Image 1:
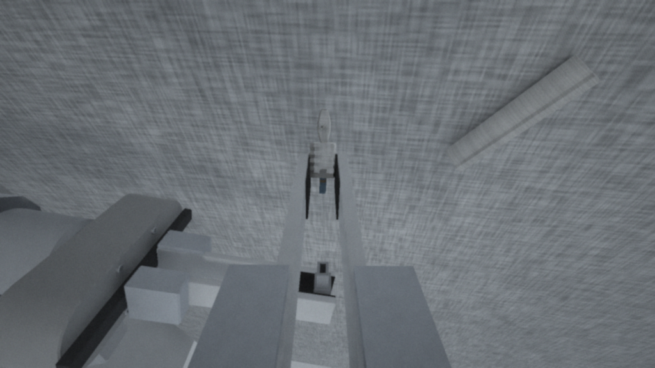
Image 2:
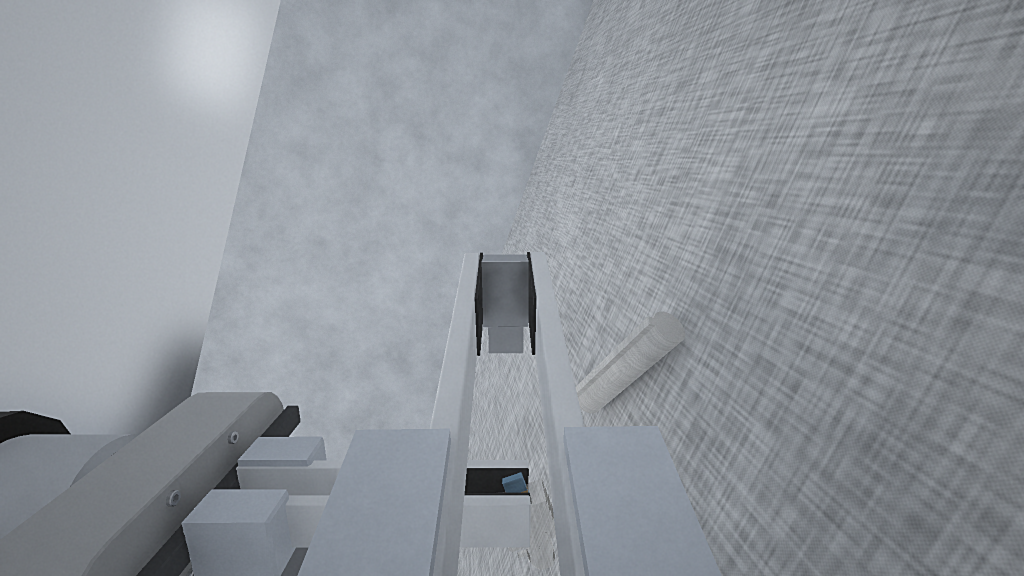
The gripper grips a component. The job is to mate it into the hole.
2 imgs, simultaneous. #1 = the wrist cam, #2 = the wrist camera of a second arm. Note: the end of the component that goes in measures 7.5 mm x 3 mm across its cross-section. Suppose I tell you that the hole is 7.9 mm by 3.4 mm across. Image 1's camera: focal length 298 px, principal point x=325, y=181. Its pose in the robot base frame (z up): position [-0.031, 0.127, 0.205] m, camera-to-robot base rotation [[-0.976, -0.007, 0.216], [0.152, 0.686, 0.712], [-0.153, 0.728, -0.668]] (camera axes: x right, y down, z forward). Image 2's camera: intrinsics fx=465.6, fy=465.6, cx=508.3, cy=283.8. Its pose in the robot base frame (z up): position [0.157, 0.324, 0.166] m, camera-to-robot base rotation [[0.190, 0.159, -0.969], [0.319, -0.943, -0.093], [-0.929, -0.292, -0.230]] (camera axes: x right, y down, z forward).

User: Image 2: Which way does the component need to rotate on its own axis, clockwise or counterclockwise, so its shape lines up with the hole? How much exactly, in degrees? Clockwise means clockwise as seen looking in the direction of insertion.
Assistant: 4 degrees counterclockwise

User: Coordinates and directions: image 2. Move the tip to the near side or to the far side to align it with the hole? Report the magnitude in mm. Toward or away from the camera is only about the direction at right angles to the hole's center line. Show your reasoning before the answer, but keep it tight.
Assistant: Image 2: tip at x=511, y=478, hole at x=506, y=349
Image 1: tip at x=322, y=192, hole at x=322, y=268
Let g be the gap along the axis, d the offset away from image 2's camera, and s the offset to the right in image 2
s ≈ 1.7 mm
In image 2 it looks 46.5 mm out along the axis: 0.92 g - 0.4 d = 46.5
In image 1 it looks -0.7 mm across the axis (right is positive): 1.0 d + 0.01 s = -0.7
Solving: g = 50.2 mm, d = -0.7 mm
Final answer: 0.7 mm to the far side

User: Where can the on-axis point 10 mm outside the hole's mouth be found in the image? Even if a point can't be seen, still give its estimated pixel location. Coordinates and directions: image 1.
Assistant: x=323, y=254

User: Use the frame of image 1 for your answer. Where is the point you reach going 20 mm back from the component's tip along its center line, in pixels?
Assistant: x=323, y=154

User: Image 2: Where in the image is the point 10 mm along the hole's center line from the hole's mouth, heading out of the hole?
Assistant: x=506, y=376

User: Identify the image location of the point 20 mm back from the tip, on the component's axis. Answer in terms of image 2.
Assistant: x=528, y=520

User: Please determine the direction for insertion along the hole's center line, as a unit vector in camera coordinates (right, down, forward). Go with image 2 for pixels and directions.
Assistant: [-0.01, -0.96, -0.27]

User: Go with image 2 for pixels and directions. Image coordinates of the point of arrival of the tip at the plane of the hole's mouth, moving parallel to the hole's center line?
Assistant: x=511, y=350

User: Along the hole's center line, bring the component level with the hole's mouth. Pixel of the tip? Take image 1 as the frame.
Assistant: x=321, y=266
